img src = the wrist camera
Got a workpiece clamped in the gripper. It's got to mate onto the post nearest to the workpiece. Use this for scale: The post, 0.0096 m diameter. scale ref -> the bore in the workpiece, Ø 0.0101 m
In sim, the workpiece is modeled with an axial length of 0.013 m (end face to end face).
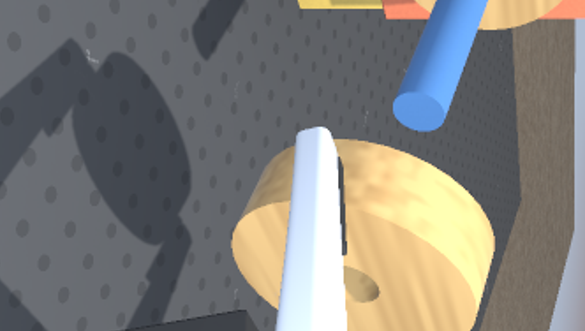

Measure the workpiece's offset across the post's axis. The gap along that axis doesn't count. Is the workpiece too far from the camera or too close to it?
Too far from the camera, by 2.2 mm.
